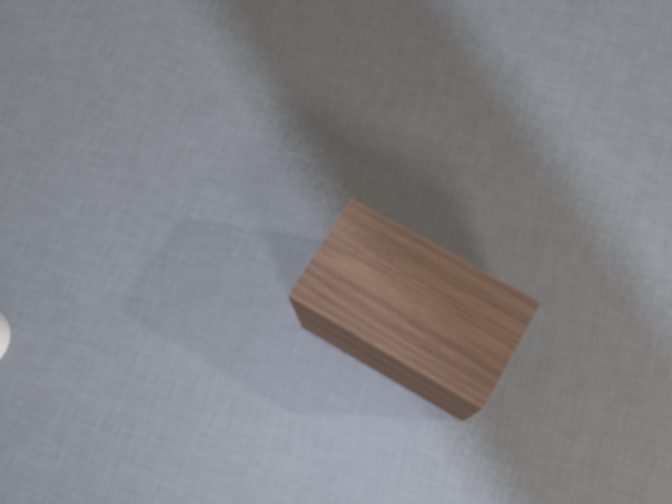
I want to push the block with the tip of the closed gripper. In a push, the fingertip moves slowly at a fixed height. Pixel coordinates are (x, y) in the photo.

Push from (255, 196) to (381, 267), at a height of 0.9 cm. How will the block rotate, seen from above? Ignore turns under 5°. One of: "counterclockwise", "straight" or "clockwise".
clockwise
